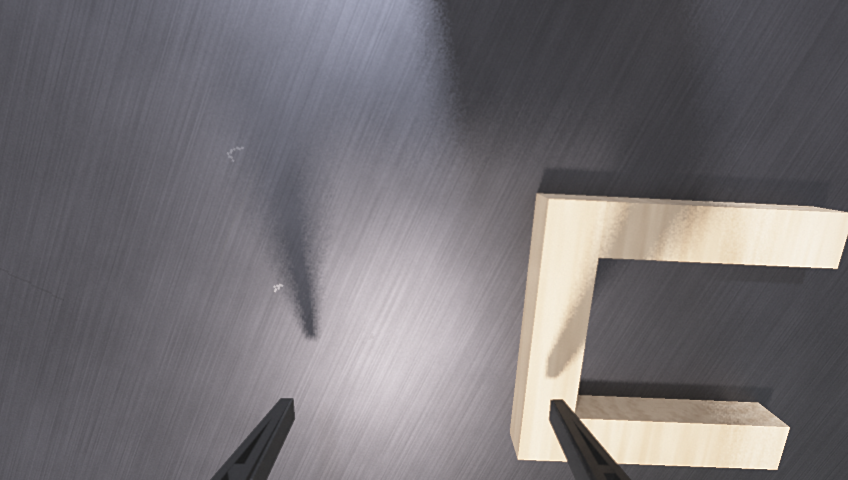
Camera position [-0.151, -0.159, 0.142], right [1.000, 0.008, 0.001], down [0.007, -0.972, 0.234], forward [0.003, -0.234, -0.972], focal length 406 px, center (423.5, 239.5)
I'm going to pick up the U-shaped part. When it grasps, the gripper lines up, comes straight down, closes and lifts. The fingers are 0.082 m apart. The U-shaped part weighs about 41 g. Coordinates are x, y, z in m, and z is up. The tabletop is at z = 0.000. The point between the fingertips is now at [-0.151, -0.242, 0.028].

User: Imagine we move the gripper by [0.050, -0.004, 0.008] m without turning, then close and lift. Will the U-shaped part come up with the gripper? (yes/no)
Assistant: no
